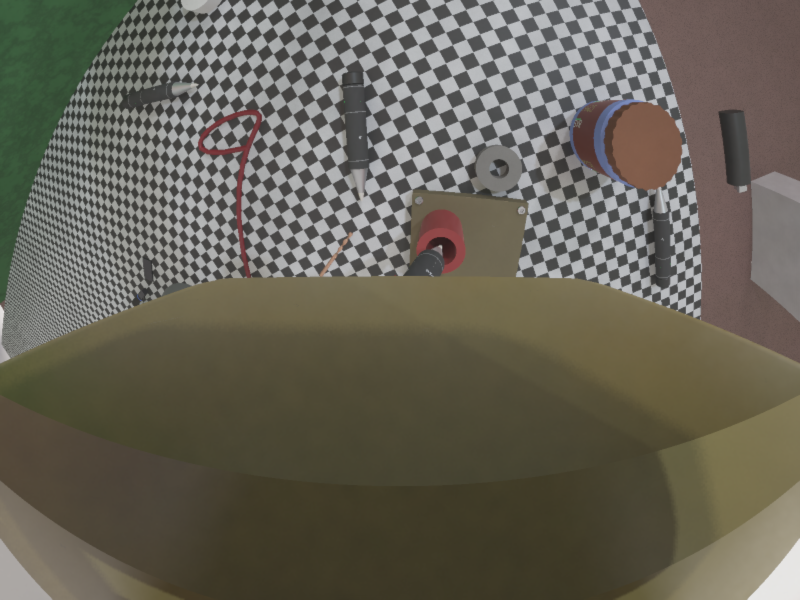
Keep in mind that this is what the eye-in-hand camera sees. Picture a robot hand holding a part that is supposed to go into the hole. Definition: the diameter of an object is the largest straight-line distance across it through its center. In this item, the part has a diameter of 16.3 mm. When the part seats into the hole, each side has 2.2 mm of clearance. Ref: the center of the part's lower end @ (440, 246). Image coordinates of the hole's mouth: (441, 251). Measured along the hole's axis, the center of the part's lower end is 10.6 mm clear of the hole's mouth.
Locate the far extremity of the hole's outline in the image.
(440, 265)
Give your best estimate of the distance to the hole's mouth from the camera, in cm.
22.6 cm
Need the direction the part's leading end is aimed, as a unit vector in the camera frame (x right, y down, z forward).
[0.31, -0.48, 0.82]
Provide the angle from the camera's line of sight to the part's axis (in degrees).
23.5
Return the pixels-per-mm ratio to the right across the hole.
1.5
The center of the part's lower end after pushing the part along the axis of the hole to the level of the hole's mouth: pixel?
(440, 240)
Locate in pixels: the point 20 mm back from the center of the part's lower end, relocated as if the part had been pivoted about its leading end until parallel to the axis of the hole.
(440, 259)
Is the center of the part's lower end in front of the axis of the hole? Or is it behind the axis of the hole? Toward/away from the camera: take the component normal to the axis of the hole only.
In front
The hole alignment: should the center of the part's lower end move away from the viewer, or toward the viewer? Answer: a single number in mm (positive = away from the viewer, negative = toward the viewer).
+7.6
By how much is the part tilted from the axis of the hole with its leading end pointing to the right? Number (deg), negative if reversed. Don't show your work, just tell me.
+11.5
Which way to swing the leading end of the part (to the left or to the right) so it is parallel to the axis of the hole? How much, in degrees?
11.5 degrees left
